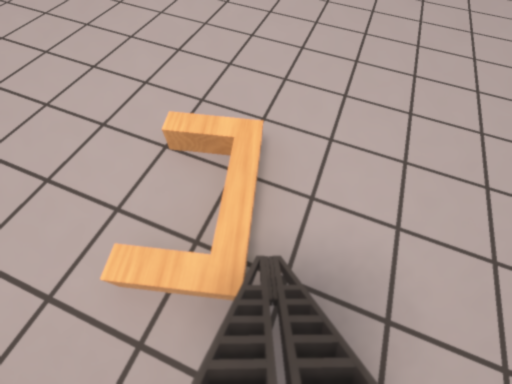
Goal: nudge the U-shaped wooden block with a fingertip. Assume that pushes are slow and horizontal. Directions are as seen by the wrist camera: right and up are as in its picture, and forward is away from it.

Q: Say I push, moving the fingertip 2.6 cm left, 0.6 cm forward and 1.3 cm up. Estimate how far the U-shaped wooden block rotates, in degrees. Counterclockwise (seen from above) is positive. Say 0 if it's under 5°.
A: -18
